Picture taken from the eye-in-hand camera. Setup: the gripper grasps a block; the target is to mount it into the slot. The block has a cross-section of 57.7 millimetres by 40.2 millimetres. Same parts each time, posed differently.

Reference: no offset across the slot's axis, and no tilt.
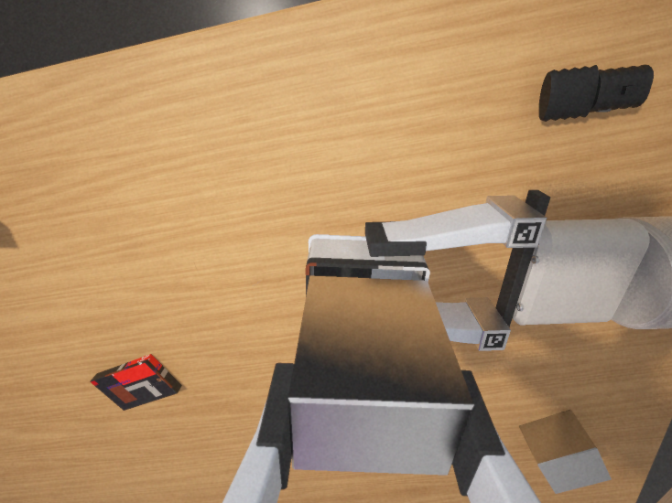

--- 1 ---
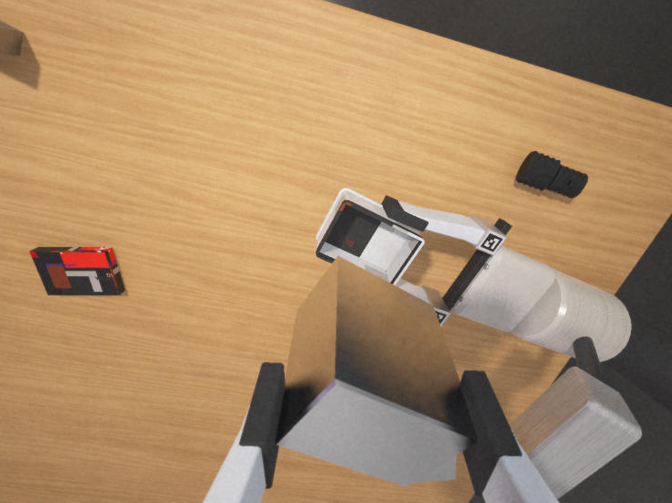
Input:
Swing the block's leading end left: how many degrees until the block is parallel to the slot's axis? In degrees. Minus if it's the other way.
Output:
+2
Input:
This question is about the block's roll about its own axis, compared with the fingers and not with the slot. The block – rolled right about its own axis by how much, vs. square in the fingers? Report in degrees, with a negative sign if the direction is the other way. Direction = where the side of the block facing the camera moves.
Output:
+30
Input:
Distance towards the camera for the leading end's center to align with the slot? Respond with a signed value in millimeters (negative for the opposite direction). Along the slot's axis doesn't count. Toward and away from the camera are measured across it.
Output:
+0.8
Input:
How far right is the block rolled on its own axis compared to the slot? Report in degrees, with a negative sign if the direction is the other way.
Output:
+5
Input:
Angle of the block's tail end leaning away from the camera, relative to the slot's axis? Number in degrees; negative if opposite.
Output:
+5
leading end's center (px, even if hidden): (364, 306)
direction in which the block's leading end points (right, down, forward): [0.00, -0.49, 0.87]

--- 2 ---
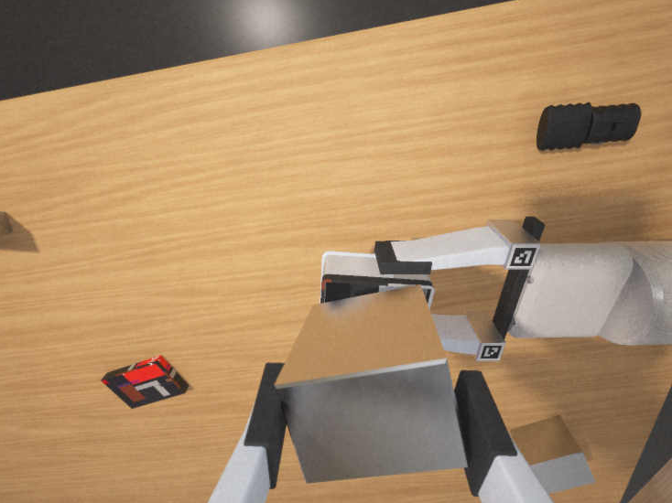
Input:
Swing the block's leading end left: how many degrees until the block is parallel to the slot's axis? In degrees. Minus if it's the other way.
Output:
+4
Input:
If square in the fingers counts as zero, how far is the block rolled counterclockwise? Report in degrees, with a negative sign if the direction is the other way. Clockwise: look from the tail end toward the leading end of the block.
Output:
+17
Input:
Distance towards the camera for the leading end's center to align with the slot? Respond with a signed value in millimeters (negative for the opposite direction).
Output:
-4.7
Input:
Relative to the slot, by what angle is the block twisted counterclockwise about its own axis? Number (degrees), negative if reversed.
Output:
+19
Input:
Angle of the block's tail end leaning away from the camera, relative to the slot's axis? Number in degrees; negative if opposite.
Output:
-17
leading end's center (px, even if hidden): (374, 328)
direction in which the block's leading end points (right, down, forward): [0.11, -0.19, 0.98]

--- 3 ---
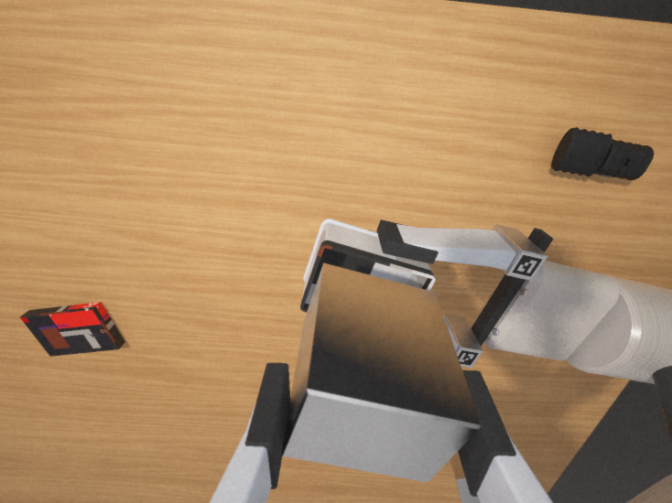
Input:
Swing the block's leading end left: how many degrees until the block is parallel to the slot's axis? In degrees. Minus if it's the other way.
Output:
+1
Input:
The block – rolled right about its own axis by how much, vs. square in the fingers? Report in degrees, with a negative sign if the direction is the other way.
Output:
+15
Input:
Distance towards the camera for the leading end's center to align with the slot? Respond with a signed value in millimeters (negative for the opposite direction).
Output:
-0.2
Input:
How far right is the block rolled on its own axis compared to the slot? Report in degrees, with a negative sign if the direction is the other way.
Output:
-1
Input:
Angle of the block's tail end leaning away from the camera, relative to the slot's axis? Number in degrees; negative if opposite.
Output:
+2
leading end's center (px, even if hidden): (367, 305)
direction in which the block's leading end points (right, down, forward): [0.03, -0.49, 0.87]

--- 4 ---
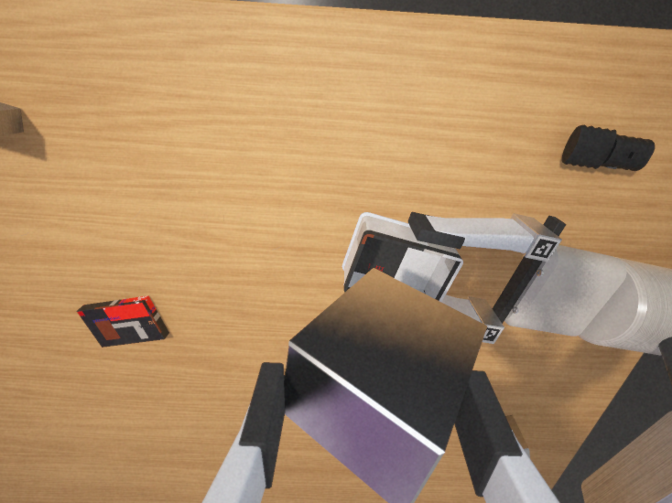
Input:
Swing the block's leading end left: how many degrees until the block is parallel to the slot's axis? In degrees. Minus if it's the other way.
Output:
+29
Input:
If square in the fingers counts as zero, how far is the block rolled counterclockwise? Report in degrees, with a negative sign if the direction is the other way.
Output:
-9
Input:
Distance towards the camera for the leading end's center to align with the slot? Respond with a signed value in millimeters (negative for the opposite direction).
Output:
-0.7
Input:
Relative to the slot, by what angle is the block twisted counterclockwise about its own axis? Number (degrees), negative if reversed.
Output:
+6
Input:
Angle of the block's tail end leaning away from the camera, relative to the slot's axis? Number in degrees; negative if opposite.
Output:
-15
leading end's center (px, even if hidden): (414, 324)
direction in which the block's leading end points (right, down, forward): [0.55, -0.31, 0.78]

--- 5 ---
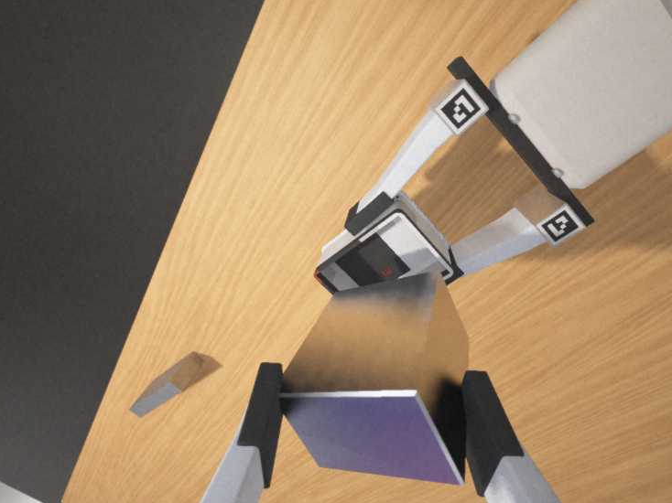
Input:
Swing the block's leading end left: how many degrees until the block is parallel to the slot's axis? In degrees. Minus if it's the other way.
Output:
+11
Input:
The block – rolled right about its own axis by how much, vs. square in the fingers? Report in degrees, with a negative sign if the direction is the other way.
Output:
-30
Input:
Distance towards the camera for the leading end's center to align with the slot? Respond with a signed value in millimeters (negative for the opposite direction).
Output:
+12.2
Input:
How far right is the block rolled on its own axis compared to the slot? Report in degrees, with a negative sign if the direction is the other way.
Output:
+16
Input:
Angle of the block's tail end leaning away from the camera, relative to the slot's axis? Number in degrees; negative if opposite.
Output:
0
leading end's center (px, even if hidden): (398, 312)
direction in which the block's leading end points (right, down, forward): [0.36, -0.42, 0.83]

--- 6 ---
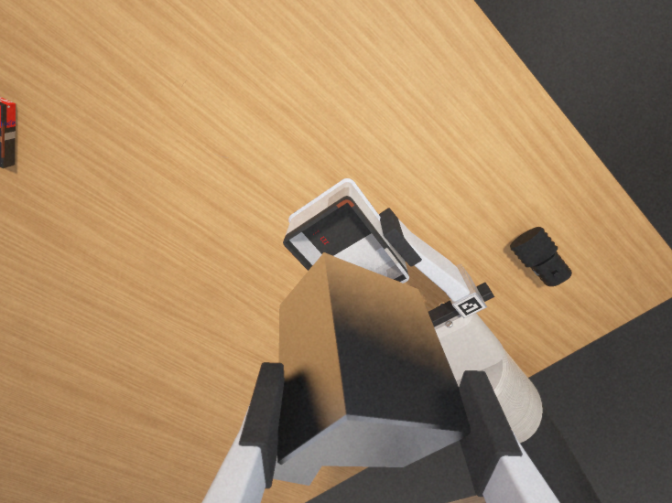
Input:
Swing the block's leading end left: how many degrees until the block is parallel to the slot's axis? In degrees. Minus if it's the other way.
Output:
-9
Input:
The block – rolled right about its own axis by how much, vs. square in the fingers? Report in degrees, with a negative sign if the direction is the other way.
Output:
+33
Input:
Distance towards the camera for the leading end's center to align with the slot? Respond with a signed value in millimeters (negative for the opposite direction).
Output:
+3.1
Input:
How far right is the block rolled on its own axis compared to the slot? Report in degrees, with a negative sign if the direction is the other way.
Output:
-20
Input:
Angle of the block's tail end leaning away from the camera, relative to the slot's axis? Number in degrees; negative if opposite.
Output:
+11
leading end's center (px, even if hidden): (350, 295)
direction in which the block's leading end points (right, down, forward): [-0.14, -0.64, 0.75]

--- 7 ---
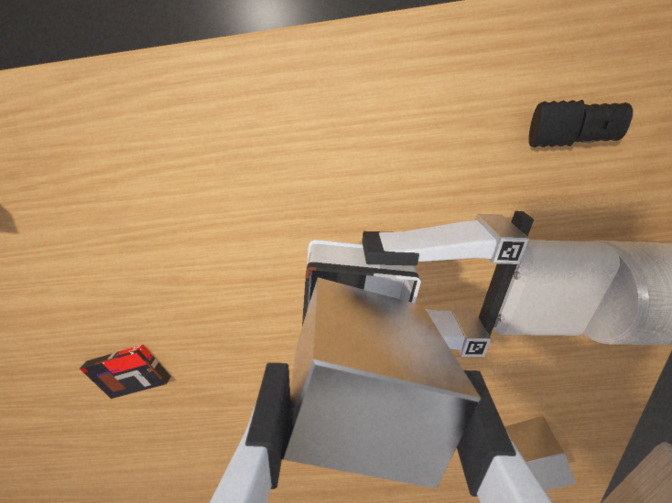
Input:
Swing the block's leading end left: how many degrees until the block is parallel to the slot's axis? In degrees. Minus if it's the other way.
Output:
-5
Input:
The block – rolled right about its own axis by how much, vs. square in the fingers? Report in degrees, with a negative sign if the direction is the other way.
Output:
+15
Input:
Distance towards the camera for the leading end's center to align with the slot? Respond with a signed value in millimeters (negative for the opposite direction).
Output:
-0.1
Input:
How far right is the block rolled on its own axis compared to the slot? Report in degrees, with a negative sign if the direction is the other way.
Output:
+11
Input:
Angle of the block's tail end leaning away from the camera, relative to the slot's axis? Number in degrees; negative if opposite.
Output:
-13
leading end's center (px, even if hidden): (359, 324)
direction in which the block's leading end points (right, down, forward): [-0.05, -0.25, 0.97]
